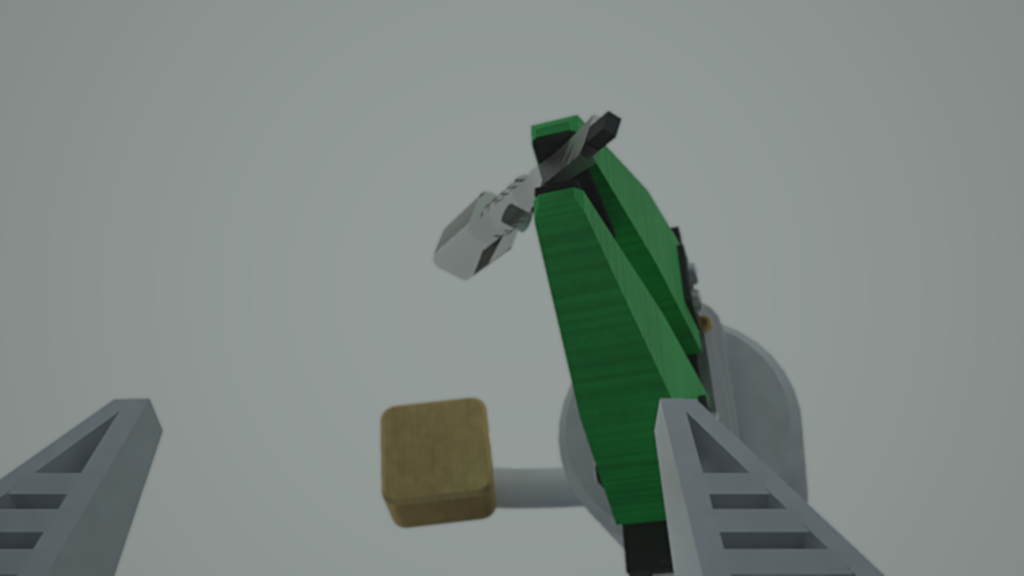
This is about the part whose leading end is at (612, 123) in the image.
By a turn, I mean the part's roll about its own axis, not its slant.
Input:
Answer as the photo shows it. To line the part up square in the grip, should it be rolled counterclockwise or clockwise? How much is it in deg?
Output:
14° counterclockwise
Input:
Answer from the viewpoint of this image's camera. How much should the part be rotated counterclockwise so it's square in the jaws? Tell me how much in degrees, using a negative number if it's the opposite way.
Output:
+14
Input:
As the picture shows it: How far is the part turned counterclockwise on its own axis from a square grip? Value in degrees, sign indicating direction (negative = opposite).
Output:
-14
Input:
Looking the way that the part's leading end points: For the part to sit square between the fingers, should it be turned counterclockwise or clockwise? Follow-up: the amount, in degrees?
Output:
14° clockwise
